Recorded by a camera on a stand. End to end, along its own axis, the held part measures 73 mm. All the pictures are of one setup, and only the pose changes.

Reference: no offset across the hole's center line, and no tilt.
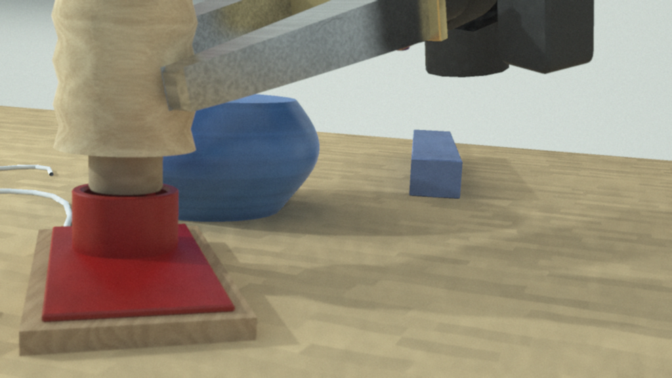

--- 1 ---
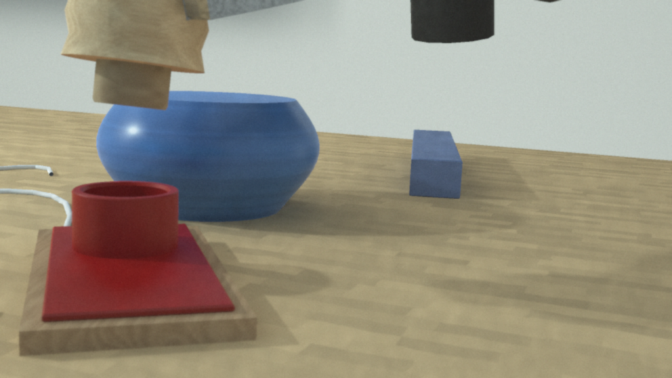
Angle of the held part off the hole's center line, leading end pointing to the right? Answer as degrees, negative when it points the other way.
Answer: -5
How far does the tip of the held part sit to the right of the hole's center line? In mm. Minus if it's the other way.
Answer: 1.2
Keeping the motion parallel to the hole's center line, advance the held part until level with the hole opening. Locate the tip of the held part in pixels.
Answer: [130, 190]
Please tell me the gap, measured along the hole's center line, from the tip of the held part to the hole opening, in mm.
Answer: 26.7

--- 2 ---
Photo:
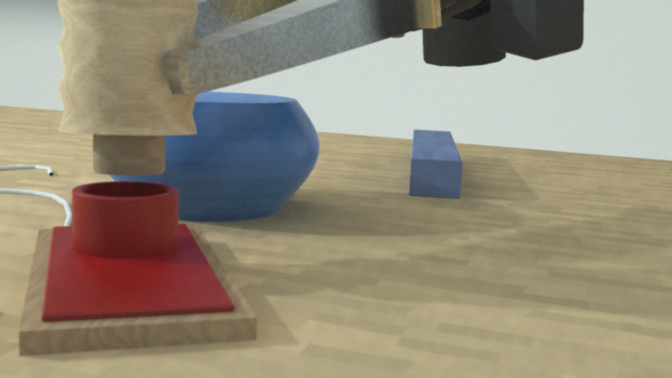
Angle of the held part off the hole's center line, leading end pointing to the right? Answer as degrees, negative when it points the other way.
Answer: 0
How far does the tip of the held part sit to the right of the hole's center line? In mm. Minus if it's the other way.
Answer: 1.1
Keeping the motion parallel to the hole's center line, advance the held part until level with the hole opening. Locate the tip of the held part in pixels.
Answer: [129, 185]
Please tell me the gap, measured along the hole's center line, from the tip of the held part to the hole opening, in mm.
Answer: 4.3

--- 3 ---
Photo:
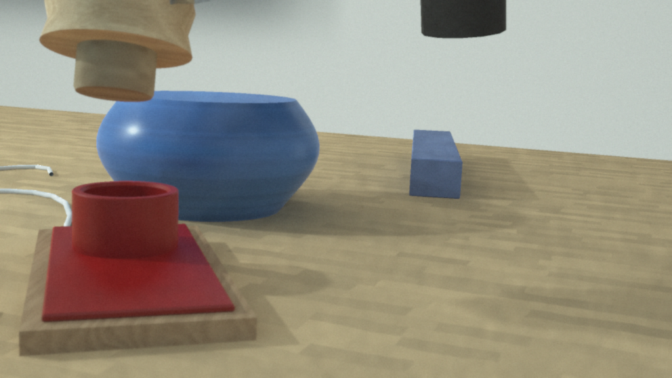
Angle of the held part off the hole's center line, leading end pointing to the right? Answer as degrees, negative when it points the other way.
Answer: -4
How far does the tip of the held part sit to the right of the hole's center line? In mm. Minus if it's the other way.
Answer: -3.6
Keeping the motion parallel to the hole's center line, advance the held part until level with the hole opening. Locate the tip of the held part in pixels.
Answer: [114, 198]
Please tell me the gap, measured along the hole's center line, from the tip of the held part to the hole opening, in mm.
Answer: 31.1

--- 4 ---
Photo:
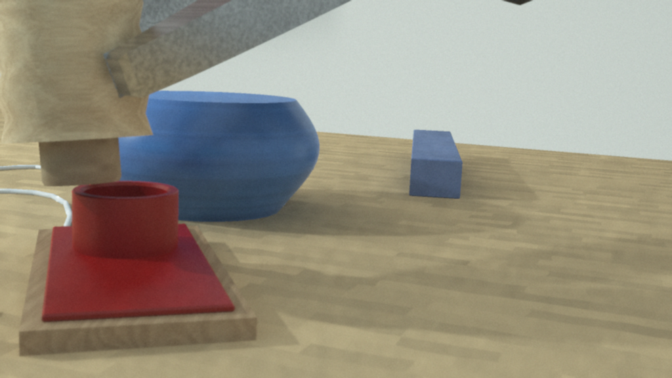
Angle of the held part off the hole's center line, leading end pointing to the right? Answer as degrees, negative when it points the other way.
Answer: 4
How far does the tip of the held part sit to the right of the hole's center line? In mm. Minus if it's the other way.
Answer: -13.0
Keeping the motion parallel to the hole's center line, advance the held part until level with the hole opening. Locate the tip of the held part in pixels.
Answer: [82, 195]
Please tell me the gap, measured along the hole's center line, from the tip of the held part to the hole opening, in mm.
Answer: 4.0

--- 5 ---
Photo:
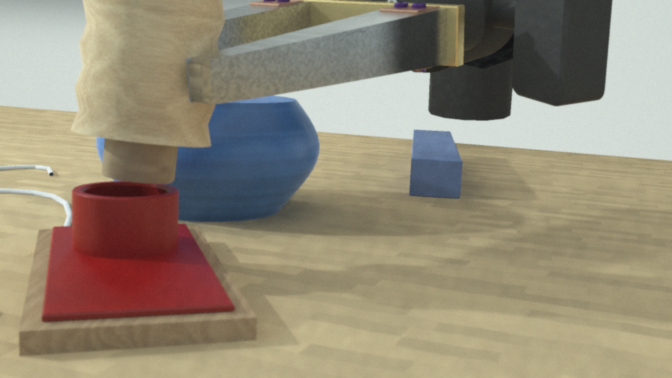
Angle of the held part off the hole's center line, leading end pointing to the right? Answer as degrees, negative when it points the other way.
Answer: -6
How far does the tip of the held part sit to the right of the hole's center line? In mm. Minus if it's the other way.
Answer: 3.7
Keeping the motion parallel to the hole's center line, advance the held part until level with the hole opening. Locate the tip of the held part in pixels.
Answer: [137, 188]
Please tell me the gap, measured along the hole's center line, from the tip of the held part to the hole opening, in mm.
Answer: 3.5

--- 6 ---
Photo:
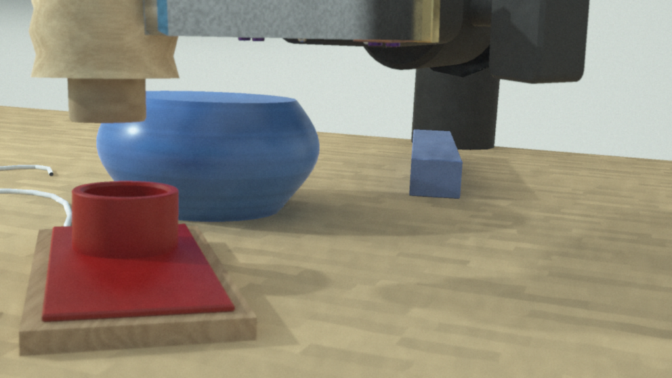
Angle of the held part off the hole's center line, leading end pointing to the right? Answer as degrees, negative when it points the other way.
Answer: 2
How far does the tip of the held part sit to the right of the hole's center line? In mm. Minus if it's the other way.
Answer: -5.4
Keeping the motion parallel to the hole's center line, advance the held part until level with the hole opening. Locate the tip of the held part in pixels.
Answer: [108, 192]
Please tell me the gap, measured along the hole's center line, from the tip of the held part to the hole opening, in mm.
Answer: 22.3

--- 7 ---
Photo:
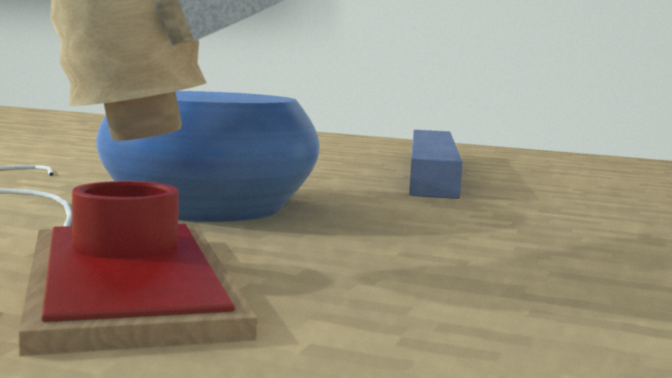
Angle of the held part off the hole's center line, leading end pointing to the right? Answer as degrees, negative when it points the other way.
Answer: 11
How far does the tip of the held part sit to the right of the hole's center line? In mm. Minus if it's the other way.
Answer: 6.6
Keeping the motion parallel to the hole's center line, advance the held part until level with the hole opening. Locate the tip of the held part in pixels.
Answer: [147, 186]
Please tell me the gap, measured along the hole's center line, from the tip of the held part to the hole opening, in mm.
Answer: 17.3
